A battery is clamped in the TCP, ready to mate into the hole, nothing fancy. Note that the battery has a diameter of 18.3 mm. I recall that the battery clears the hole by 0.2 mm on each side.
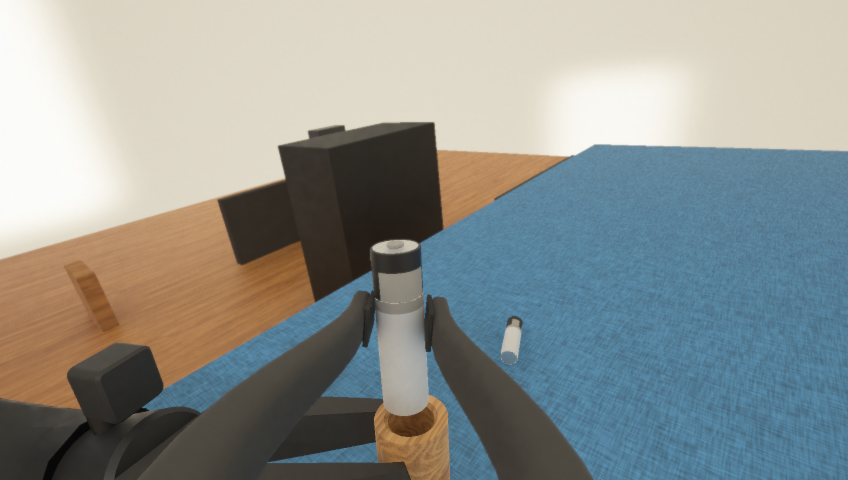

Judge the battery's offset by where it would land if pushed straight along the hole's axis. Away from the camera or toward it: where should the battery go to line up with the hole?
Toward it
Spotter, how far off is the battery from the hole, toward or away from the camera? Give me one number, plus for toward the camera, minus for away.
-2.5 mm
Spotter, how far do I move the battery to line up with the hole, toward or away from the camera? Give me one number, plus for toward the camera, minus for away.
+2.5 mm
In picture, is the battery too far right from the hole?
No
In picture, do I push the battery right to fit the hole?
Yes
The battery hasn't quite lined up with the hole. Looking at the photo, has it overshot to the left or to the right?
It has overshot to the left.
